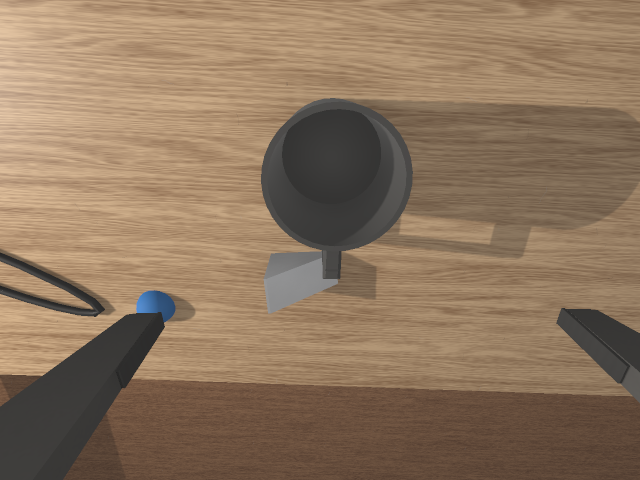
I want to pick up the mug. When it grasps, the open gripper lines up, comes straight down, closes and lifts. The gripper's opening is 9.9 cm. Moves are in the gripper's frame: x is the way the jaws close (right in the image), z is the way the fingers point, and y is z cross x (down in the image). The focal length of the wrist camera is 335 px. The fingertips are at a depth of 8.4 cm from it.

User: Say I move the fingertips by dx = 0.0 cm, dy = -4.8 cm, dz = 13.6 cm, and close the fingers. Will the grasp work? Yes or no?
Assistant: No

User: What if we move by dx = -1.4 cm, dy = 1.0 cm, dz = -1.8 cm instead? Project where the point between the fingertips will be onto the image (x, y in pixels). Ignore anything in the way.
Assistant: (301, 406)

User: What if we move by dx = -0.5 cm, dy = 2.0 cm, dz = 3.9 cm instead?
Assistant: (334, 297)

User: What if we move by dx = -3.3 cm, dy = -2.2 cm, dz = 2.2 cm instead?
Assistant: (237, 205)

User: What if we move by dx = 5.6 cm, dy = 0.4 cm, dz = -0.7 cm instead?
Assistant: (600, 347)
